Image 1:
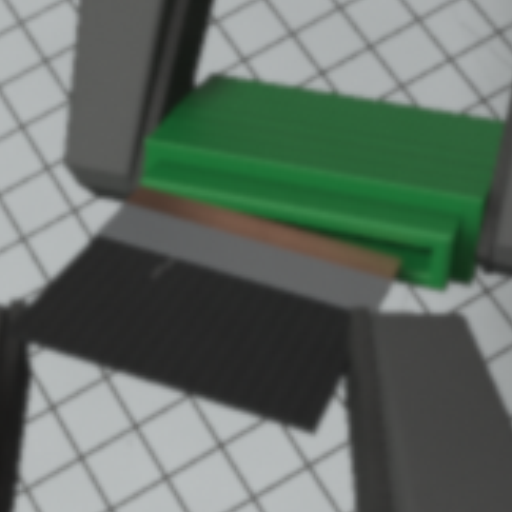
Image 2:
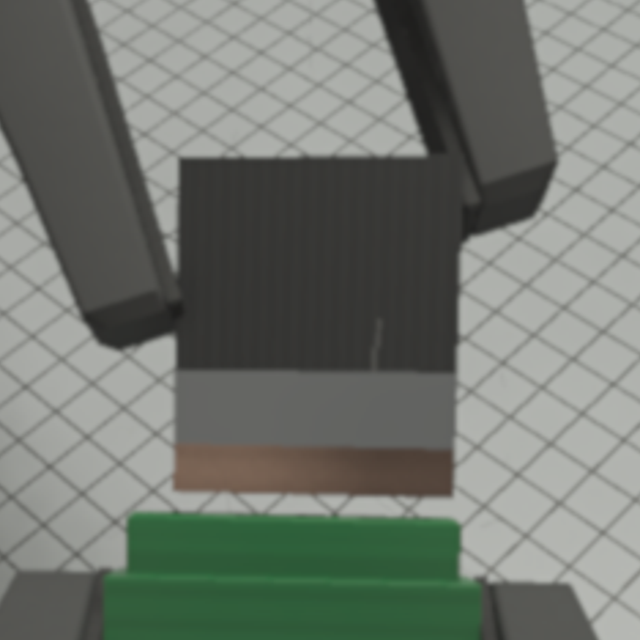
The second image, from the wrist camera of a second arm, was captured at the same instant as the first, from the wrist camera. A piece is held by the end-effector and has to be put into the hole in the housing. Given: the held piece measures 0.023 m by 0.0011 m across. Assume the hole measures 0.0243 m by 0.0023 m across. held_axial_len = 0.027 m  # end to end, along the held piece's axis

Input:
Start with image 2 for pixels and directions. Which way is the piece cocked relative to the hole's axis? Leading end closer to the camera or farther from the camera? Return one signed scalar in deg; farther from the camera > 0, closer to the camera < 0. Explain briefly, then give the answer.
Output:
If it were straight, the piece would be seen about 88° from end-on
It's seen about 87° from end-on
Its back end leans 88 - 87 = 1° closer to the camera, so its leading end points farther from the camera
Final answer: 1

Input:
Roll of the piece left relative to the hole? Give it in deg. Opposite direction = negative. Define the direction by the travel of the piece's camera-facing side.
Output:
6

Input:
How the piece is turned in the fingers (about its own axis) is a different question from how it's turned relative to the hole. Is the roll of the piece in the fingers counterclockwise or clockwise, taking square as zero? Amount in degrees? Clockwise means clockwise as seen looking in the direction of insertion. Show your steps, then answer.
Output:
Across its leading end, its midline runs from (173, 491) to (454, 498)
Square in the fingers, that would run from (171, 492) to (452, 497)
So it's rolled about 8° clockwise
Final answer: clockwise, 8 deg

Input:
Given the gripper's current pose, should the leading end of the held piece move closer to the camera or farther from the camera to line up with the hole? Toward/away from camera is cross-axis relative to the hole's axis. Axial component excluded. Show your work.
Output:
Image 2: leading end at (312, 495), hole at (293, 514)
Image 1: leading end at (267, 227), hole at (288, 236)
Let g be the gap along the axis, d the offset away from image 2's camera, and s the offset to the right in image 2
s ≈ 1.5 mm
In image 2 it looks 1.6 mm out along the axis: 1.0 g + 0.04 d = 1.6
In image 1 it looks 0.4 mm out along the axis: 0.49 g + 0.79 d + 0.37 s = 0.4
Solving: g = 1.6 mm, d = -1.2 mm
Final answer: farther

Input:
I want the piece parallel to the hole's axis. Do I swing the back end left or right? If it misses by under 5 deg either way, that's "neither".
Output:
neither
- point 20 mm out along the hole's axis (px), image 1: (214, 346)
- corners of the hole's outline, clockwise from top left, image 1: (155, 198), (432, 250), (428, 275), (154, 222)
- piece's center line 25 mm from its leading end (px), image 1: (166, 366)
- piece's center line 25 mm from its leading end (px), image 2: (318, 183)
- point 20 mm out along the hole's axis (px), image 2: (299, 270)
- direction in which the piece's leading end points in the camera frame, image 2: [-0.02, 1.00, 0.08]
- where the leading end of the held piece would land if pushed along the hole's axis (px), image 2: (311, 515)
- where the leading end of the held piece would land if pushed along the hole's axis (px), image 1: (273, 219)
